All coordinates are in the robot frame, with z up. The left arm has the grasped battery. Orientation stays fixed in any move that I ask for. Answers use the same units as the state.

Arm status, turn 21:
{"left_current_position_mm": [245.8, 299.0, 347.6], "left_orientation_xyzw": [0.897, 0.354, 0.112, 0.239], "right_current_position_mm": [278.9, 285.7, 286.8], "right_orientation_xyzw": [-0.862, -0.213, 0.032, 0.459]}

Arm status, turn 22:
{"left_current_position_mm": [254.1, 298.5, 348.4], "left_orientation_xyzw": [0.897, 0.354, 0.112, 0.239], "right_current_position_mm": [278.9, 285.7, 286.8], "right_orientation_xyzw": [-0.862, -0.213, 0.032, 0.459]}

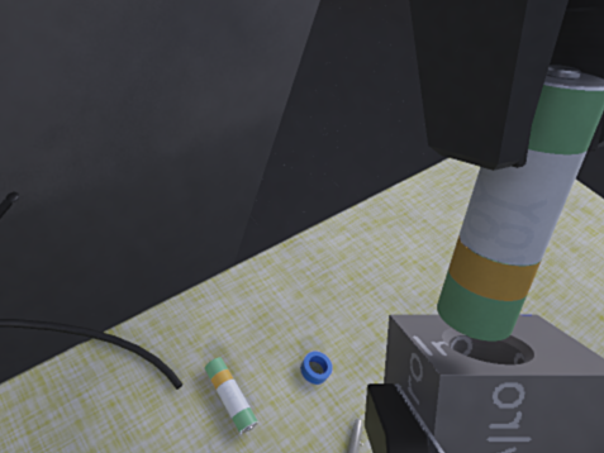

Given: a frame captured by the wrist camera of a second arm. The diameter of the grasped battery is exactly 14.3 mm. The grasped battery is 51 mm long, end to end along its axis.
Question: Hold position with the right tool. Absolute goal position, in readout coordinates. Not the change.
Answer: [278.9, 285.7, 286.8]
